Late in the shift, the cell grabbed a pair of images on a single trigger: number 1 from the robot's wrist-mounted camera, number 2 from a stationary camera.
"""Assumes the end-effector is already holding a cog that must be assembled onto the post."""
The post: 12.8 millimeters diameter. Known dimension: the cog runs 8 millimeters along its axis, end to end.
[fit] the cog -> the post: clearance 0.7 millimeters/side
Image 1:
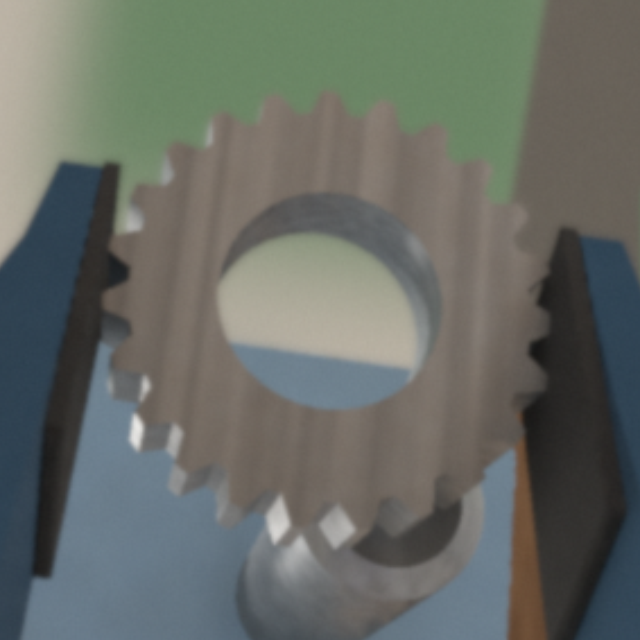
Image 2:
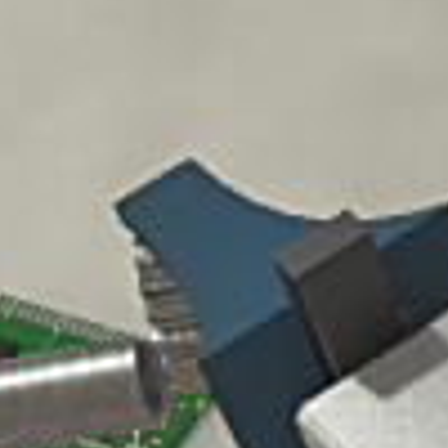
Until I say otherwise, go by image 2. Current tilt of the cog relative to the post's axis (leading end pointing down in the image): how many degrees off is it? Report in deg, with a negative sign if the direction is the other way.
-1

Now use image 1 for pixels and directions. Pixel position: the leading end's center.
(312, 332)

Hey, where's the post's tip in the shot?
(394, 497)

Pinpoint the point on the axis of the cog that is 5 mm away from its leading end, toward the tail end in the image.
(323, 312)

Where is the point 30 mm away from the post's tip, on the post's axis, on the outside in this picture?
(503, 379)

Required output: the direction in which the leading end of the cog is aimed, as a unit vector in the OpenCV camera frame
[-0.05, 0.39, 0.92]

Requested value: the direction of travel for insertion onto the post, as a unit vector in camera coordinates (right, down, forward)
[-0.04, 0.41, 0.91]

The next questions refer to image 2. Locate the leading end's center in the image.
(162, 292)

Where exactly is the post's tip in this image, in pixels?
(162, 379)

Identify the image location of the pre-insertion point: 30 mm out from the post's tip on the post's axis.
(379, 340)

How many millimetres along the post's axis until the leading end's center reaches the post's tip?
2 mm

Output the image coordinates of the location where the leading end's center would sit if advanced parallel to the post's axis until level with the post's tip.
(144, 295)

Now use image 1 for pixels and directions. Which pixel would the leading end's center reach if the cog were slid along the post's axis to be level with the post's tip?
(307, 343)
